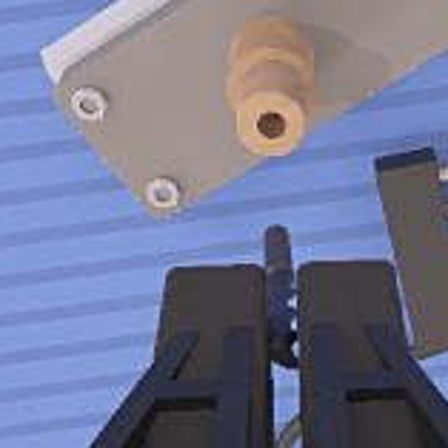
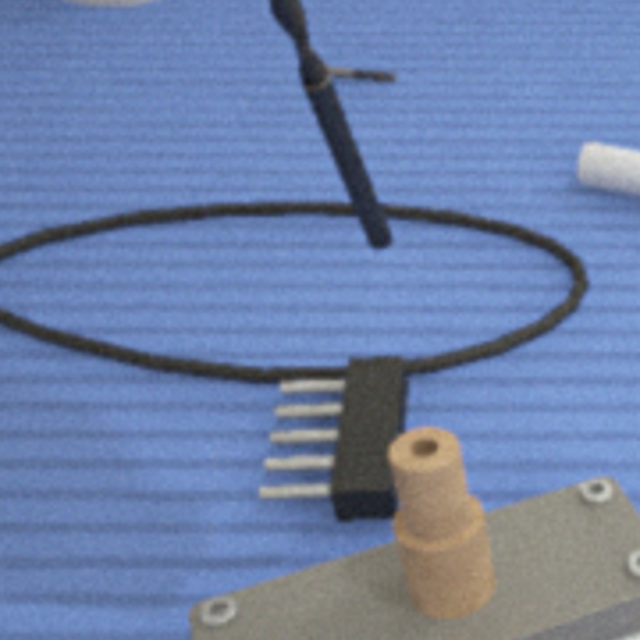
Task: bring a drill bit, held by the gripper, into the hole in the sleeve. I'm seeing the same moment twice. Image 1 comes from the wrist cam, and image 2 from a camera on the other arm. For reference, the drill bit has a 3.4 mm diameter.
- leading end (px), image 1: (276, 236)
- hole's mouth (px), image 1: (271, 125)
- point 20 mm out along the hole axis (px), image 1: (271, 179)
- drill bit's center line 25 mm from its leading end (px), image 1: (279, 277)
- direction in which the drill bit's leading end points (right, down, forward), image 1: [-0.14, -0.22, 0.97]
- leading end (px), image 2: (381, 242)
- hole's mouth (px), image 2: (423, 447)
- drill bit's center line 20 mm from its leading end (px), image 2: (331, 119)
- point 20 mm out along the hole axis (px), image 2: (400, 338)
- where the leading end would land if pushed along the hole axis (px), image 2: (423, 440)
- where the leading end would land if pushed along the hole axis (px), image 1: (275, 135)
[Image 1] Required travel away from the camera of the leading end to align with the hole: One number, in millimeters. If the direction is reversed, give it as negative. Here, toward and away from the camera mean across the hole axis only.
-2
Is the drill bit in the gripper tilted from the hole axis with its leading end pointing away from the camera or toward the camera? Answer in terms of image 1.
away
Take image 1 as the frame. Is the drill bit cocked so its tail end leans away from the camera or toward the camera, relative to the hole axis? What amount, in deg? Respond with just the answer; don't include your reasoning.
18 degrees toward
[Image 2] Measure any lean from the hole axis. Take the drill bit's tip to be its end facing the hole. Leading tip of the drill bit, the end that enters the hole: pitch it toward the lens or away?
Toward the lens
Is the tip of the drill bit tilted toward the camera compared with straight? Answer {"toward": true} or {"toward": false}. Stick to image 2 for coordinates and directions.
{"toward": false}
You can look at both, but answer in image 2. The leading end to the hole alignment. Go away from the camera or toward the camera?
toward
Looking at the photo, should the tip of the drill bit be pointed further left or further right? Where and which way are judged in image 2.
It should be pointed further left.
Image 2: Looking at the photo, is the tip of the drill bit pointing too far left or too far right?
It's pointing too far right.
